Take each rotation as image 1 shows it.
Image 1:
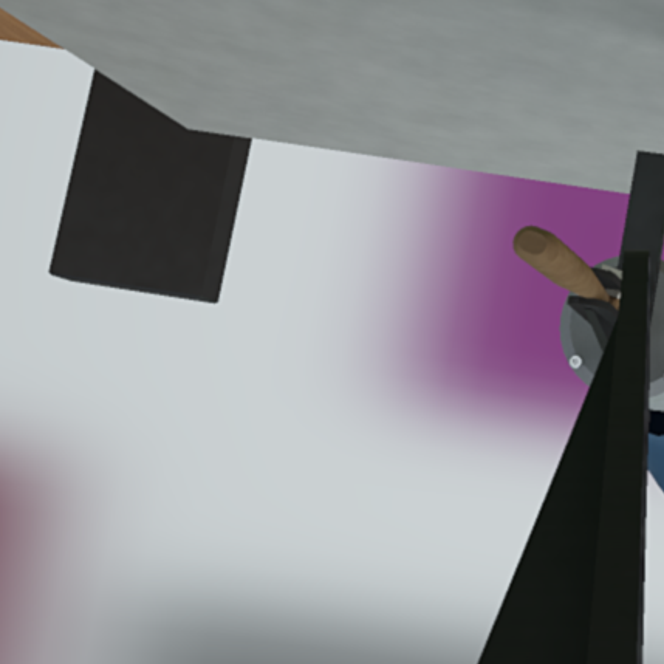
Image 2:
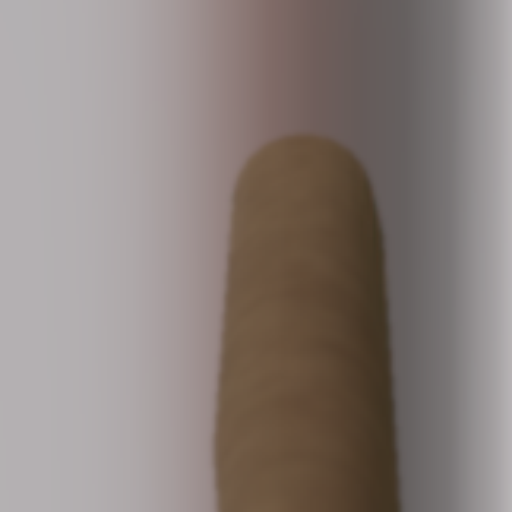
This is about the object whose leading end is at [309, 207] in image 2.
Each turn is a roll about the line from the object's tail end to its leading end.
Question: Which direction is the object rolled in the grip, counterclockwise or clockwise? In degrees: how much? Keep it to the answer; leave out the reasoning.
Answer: 13 degrees clockwise
